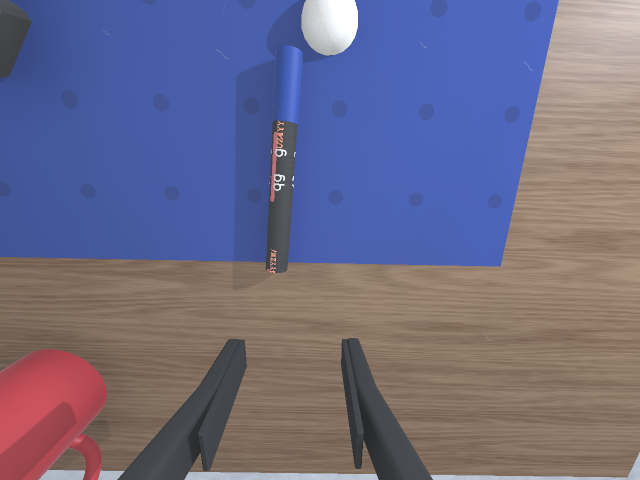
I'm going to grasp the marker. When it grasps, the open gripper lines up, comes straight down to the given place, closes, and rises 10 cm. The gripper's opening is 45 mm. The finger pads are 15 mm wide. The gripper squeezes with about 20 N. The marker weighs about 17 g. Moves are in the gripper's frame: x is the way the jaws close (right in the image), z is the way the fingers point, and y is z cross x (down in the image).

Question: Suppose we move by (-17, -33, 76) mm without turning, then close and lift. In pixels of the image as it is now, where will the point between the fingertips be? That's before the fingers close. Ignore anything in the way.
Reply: (277, 242)

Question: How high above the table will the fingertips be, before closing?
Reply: 6 mm

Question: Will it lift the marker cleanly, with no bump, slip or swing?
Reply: Yes

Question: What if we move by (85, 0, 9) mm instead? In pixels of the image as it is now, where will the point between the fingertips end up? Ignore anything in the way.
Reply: (459, 338)

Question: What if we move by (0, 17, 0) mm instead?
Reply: (294, 381)

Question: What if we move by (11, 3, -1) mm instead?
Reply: (317, 359)

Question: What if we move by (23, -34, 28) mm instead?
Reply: (339, 264)

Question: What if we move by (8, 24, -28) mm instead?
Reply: (309, 455)

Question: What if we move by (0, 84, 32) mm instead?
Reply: (300, 425)

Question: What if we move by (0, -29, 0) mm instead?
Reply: (292, 296)
